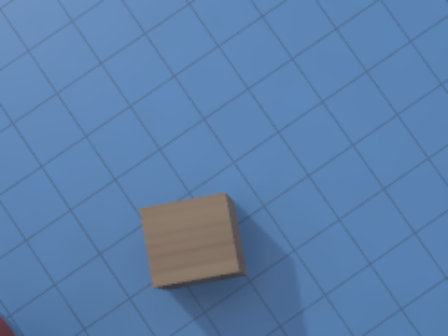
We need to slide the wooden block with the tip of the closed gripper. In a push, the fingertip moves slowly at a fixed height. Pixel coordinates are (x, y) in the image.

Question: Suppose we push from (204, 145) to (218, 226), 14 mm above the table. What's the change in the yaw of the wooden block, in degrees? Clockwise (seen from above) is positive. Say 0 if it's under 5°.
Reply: 25
